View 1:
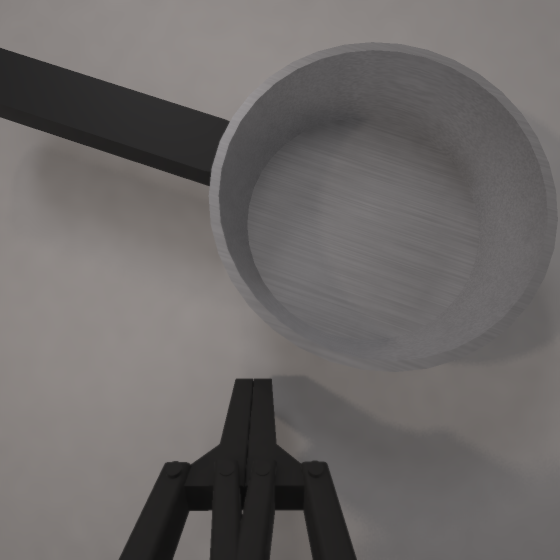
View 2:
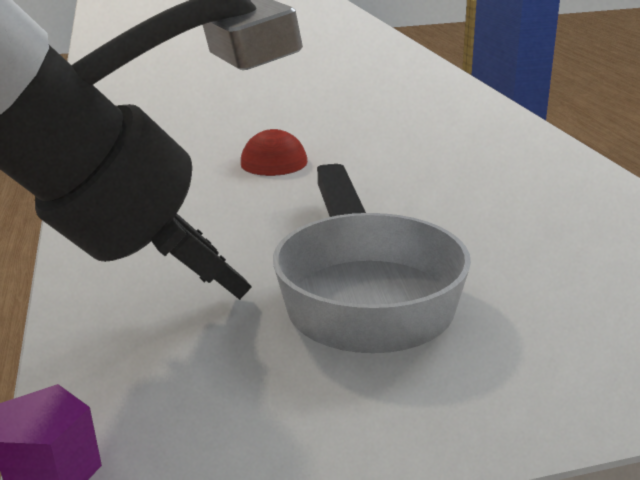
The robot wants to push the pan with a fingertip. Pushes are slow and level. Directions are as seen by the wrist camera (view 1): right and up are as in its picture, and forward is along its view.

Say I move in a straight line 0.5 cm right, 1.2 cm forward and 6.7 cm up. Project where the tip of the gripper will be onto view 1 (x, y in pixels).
[266, 223]

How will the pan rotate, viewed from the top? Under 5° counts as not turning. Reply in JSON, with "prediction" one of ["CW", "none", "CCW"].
{"prediction": "CW"}
